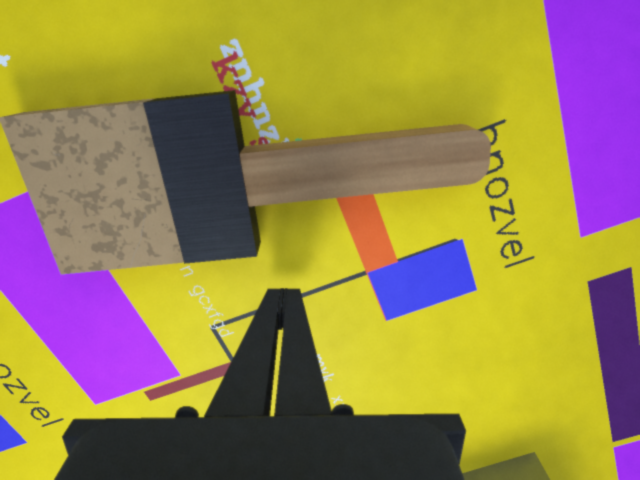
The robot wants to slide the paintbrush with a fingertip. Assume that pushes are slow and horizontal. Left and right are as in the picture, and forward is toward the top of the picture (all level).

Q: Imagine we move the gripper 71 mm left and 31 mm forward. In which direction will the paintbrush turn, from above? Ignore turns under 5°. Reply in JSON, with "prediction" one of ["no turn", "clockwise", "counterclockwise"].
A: {"prediction": "clockwise"}
